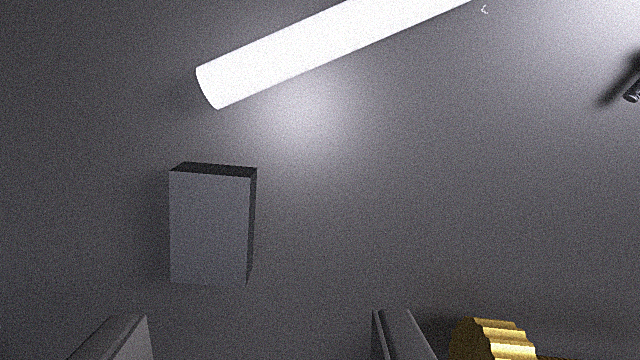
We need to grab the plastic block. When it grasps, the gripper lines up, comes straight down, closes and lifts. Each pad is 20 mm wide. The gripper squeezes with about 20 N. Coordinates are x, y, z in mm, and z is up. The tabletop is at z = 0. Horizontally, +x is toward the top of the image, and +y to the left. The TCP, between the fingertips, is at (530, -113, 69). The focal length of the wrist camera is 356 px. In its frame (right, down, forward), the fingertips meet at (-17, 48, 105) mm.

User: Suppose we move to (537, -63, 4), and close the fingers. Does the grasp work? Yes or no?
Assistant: No

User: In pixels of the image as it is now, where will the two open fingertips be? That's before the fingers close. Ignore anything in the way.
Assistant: (103, 233) and (243, 231)

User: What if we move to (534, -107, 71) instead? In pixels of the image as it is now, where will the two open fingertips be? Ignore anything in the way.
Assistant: (127, 334) and (353, 329)

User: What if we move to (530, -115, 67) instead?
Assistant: (163, 337) and (378, 332)

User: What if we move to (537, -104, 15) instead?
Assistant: (185, 241) and (333, 239)

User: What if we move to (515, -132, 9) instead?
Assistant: (252, 278) and (390, 275)
